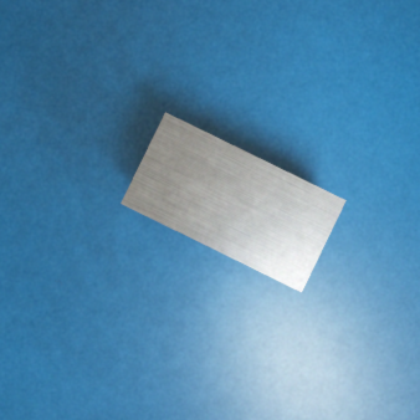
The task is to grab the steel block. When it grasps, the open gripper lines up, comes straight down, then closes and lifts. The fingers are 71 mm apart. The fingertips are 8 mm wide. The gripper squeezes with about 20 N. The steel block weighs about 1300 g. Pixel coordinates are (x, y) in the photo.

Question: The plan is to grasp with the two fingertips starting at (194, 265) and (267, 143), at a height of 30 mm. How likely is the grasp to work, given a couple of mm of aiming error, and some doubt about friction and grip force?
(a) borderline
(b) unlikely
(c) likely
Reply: a
